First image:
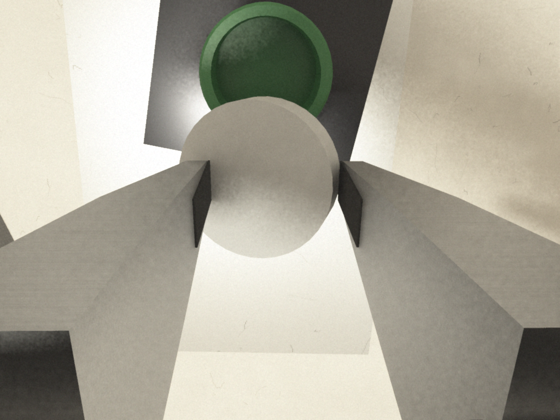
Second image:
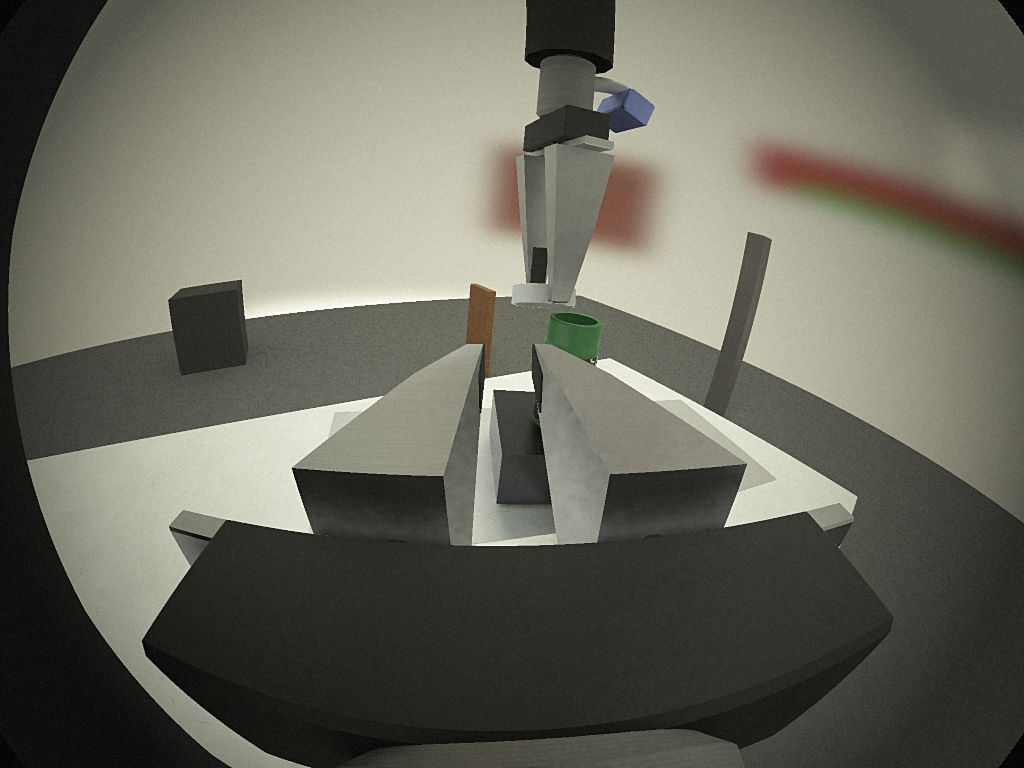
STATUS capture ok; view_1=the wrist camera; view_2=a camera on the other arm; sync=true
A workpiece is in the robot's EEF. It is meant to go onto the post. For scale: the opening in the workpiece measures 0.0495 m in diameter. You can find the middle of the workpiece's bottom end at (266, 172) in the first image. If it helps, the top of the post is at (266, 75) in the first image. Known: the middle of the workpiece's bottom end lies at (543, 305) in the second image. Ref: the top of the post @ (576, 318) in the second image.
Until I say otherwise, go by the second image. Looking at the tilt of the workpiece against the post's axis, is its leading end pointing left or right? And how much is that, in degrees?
Right, 5 deg
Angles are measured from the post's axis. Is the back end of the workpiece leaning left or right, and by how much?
Left, 5°
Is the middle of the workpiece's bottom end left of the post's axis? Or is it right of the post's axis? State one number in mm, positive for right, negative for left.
-30.0
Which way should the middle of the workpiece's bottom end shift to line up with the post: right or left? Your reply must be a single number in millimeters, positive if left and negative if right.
-30.0
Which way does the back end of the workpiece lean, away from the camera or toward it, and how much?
Away from the camera, 17 degrees.
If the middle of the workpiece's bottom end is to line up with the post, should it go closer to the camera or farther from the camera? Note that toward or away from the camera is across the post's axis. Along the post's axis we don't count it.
Farther
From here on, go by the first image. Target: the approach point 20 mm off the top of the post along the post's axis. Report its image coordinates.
(266, 80)
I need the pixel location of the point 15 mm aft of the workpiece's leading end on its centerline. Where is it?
(252, 182)
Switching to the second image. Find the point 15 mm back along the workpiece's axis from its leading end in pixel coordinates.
(544, 288)
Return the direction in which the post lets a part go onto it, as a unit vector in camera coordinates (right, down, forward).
[-0.11, 0.90, 0.41]
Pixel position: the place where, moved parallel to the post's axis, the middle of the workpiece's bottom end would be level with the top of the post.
(541, 317)
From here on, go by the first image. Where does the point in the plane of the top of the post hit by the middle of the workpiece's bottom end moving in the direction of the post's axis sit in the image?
(266, 165)
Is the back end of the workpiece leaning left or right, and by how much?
Left, 18°
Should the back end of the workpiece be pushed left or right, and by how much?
Right, 18°
